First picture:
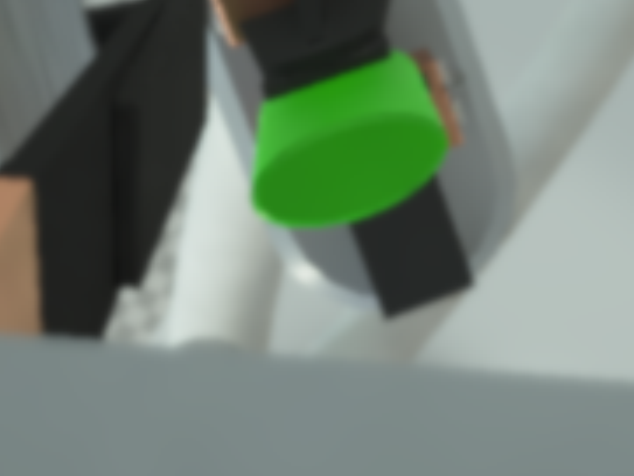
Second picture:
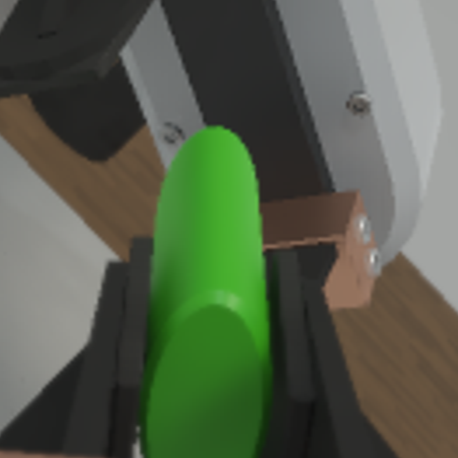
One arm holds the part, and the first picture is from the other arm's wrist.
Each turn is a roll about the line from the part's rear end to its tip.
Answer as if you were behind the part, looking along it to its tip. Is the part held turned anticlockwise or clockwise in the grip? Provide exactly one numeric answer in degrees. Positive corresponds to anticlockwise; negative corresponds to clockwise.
0.0
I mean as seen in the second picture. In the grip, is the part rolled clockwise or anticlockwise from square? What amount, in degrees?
0.0°
